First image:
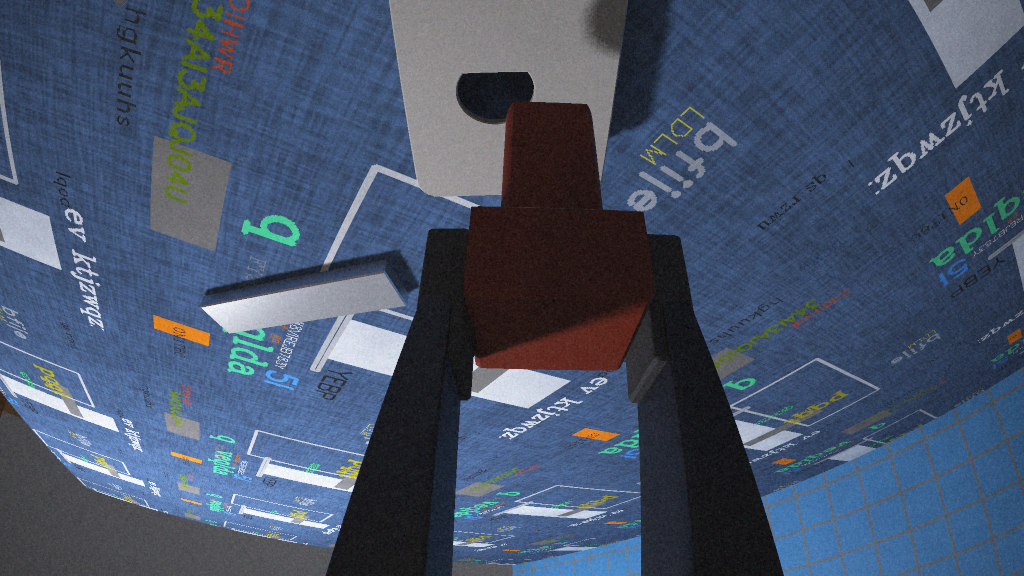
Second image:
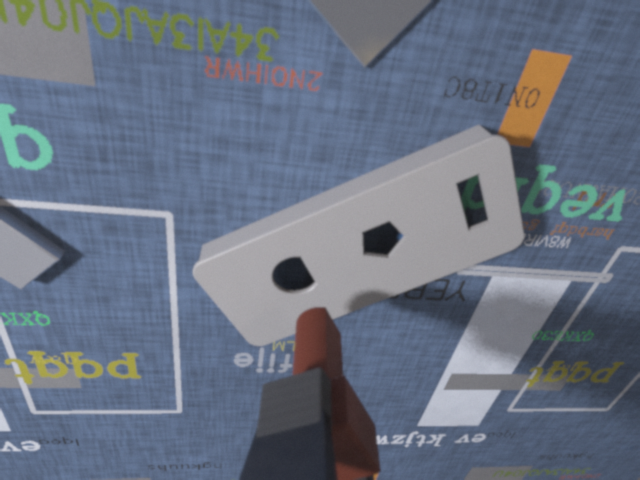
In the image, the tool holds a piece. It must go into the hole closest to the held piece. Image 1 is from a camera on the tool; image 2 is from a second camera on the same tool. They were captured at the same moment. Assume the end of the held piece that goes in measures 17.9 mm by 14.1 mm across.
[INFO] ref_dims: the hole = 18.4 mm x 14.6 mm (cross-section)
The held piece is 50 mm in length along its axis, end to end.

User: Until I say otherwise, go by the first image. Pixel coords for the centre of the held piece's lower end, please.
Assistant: (549, 120)
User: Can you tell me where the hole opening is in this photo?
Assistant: (495, 92)
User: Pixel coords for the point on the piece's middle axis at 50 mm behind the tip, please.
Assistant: (554, 339)
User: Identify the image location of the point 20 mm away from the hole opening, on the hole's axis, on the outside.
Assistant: (496, 141)
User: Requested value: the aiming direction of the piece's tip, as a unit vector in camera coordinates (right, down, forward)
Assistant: [0.03, -0.85, 0.53]
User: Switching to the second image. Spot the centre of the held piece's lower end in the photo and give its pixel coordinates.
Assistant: (320, 324)
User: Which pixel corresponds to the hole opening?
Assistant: (296, 276)
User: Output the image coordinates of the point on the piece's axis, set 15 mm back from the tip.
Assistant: (320, 357)
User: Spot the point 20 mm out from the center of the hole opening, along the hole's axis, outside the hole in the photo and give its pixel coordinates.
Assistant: (299, 313)
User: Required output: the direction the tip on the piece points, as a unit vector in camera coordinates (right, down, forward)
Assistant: [0.00, -0.56, 0.83]
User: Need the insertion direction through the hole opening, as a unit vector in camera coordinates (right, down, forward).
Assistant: [-0.11, -0.57, 0.81]
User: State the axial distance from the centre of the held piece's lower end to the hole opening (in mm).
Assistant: 18 mm
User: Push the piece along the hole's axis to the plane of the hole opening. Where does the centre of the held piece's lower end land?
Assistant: (315, 291)
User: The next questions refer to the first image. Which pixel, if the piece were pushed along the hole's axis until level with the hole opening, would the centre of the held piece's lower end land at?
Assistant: (542, 79)
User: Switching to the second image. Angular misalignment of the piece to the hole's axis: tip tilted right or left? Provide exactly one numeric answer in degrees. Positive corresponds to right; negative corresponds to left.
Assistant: 6
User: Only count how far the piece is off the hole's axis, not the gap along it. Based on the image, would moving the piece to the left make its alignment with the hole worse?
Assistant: No
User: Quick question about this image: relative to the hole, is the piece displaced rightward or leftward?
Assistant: It's displaced rightward.
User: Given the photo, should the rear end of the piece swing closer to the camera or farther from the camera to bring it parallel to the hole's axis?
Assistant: farther
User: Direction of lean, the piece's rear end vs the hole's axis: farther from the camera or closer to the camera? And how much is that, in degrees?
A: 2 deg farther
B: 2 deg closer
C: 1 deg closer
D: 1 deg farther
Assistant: B
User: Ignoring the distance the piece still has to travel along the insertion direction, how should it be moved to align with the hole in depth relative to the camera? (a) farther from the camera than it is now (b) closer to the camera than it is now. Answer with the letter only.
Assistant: b
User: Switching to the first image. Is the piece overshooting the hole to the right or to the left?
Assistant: right
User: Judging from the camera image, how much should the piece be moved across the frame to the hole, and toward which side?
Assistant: 11 mm toward the left
